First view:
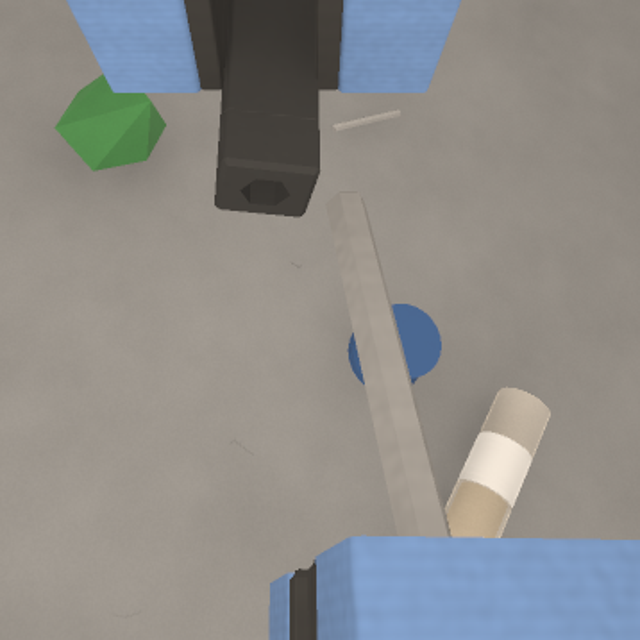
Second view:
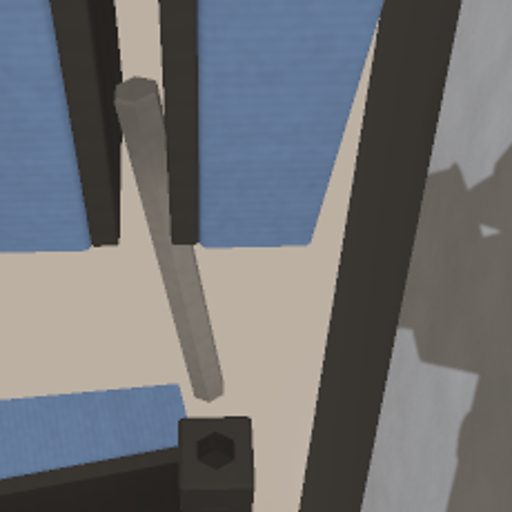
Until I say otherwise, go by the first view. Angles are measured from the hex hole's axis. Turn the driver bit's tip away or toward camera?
toward
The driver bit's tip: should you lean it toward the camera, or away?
toward
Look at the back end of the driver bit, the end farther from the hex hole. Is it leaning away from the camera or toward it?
Toward it
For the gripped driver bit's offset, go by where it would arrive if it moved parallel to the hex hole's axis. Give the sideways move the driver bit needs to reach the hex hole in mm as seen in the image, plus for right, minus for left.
-5.9 mm
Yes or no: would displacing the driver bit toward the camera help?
Yes
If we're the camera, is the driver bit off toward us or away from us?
away from us
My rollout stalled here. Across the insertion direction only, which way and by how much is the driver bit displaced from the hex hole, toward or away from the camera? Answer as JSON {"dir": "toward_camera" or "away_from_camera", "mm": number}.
{"dir": "away_from_camera", "mm": 0.8}
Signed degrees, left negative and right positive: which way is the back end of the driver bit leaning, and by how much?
+8°
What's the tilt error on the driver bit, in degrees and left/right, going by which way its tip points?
8° left
